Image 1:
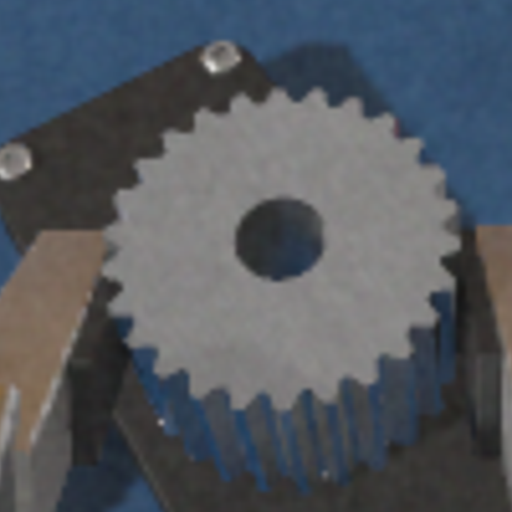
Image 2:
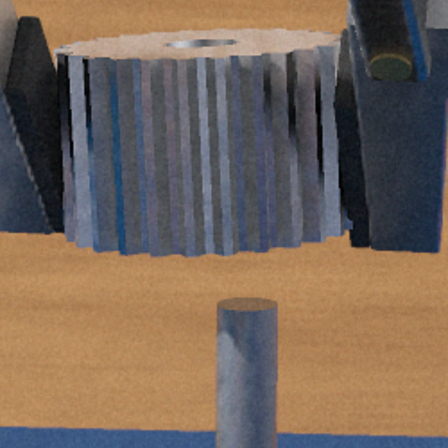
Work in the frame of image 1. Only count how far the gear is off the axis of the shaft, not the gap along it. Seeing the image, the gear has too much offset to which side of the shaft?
The left
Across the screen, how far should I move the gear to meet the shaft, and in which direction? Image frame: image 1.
4 mm to the right
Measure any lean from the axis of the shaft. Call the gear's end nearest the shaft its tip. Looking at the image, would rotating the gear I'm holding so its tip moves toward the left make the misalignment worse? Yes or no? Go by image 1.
No
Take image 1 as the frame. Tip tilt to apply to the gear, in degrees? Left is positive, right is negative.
+3°
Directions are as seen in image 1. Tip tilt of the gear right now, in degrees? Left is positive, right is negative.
-3°
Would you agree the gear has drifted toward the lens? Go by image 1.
Yes
